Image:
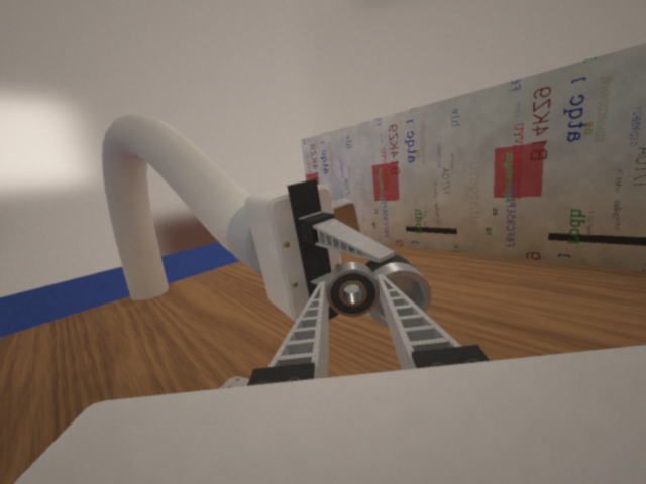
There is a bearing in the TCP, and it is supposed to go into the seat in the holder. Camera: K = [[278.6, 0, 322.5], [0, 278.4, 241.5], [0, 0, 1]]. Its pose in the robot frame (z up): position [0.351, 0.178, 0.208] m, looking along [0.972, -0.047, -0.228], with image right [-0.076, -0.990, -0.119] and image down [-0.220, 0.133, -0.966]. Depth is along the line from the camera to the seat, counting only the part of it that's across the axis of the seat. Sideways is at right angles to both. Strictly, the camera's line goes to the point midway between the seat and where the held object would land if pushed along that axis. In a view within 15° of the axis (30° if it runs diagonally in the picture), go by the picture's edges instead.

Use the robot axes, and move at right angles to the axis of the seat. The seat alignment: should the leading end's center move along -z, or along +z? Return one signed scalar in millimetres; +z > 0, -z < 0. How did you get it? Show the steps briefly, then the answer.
Move right ≈ 17.7 mm, along [-0.04, -0.92, 0.38]
Move farther from the camera ≈ 22.2 mm, along [0.09, -0.38, -0.92]
z: 17.7 × 0.38 + 22.2 × -0.92 = -13.7 mm
Final answer: -13.7

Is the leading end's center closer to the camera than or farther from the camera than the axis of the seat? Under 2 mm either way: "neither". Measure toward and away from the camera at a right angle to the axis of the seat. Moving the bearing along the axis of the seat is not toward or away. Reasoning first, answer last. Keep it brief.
Leading end at [351, 285], seat at [400, 300]
Gap along the axis ≈ 1.6 mm
Pushed straight in, it lands at [351, 283]
Its miss has a component of 37.8 px closer to the camera
Scale that way ≈ 1.7 px/mm
Offset = 37.8 / 1.7 = 22.2 mm
Final answer: Closer

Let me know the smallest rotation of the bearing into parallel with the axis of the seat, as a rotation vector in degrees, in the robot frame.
[-1, -1, 7]

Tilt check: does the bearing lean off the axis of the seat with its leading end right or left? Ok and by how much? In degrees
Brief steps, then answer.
Leading end at [351, 285]
10 mm back along its center line: [353, 294]
If it were straight, that would be at [355, 295]
The difference has a component of 2.2 px left
At about 2.16 px/mm, that's 2.2 / 2.16 = 1.0 mm
Its tail end leans asin(1.0 / 10) = 6° that way, so its leading end points right
Final answer: 6° right

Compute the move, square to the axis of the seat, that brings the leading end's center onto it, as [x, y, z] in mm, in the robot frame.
[1.3, -24.9, -13.6]

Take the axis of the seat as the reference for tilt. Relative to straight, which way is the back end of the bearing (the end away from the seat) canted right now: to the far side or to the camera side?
Camera side

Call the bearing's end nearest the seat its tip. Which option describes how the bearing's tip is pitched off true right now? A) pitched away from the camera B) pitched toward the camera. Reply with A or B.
A

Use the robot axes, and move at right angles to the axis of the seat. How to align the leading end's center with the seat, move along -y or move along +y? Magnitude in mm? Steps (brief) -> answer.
Move right ≈ 17.7 mm, along [-0.04, -0.92, 0.38]
Move farther from the camera ≈ 22.2 mm, along [0.09, -0.38, -0.92]
y: 17.7 × -0.92 + 22.2 × -0.38 = -24.7 mm
Final answer: 24.7 mm -y

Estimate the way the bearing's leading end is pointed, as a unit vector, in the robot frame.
[0.99, -0.12, 0.07]
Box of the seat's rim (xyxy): [376, 278, 423, 321]
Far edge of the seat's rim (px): [409, 318]
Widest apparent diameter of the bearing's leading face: 50 px
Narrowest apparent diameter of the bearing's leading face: 45 px
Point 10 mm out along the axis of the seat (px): [407, 310]
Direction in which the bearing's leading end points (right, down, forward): [0.03, -0.30, 0.95]
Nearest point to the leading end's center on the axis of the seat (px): [401, 302]
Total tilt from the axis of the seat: 7°
